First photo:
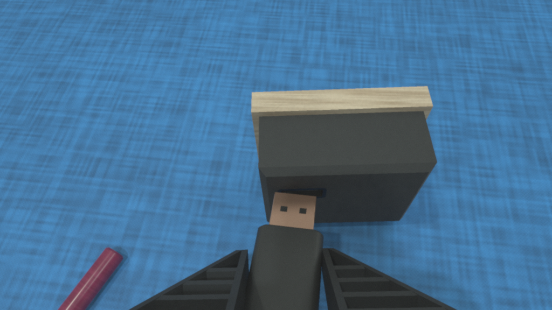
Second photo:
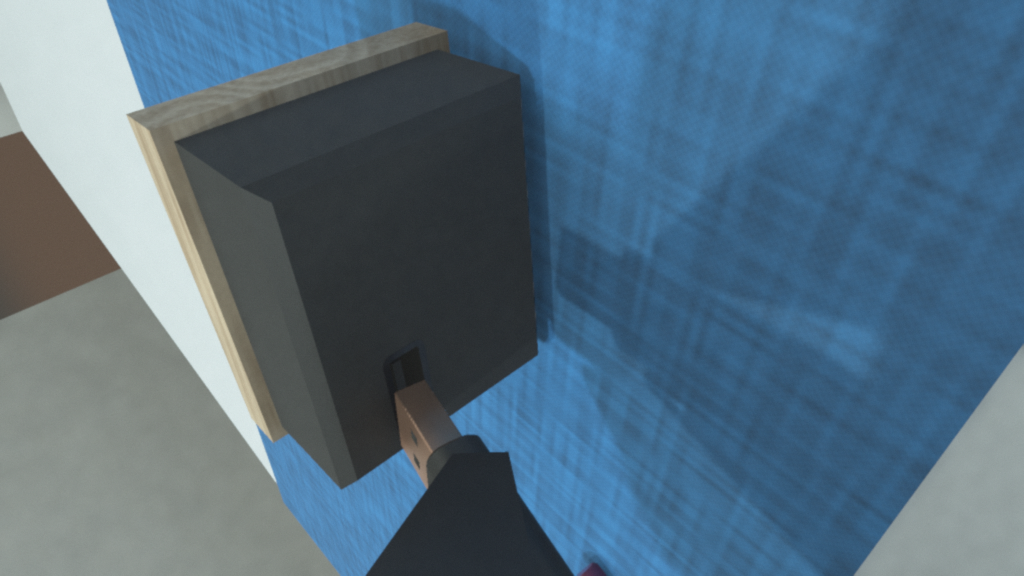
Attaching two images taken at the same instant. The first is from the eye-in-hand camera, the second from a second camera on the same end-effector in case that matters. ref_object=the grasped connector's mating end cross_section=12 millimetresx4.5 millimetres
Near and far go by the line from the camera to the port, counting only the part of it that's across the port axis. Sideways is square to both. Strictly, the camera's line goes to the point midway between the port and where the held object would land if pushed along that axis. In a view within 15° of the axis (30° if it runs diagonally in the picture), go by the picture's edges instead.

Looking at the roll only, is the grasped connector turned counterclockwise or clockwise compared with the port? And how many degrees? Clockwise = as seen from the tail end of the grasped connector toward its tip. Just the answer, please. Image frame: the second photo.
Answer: Clockwise, 1°

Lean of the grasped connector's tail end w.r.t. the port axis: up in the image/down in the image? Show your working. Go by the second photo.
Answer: Tip at (412, 412)
10 mm back along its center line: (446, 467)
If it were straight, that would be at (458, 451)
The difference has a component of 19.8 px down in the image
At about 7.98 px/mm, that's 19.8 / 7.98 = 2.5 mm
Its tail end leans asin(2.5 / 10) = 14° that way, so its tip points up in the image
=> Down

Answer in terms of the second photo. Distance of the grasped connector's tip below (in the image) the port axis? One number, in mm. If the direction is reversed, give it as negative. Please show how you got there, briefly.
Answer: Tip at (412, 412), port at (410, 387)
Gap along the axis ≈ 2.3 mm
Pushed straight in, it lands at (402, 404)
Its miss has a component of 18.5 px down in the image
Scale that way ≈ 7.34 px/mm
Offset = 18.5 / 7.34 = 2.5 mm
=> 2.5

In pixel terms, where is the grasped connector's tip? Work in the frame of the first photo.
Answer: (295, 198)

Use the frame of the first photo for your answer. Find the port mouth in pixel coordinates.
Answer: (302, 193)

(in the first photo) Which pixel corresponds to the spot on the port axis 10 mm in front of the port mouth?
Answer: (303, 225)

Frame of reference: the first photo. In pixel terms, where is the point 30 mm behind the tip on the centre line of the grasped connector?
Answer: (281, 299)

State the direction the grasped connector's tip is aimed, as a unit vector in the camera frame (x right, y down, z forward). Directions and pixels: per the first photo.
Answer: [0.14, -0.72, 0.67]

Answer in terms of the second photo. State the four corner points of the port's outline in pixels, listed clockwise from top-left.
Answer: (388, 362), (417, 345), (430, 408), (403, 426)

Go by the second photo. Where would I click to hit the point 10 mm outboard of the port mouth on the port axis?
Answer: (456, 423)

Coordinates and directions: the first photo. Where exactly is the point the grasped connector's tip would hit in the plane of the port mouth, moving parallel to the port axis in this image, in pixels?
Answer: (295, 191)
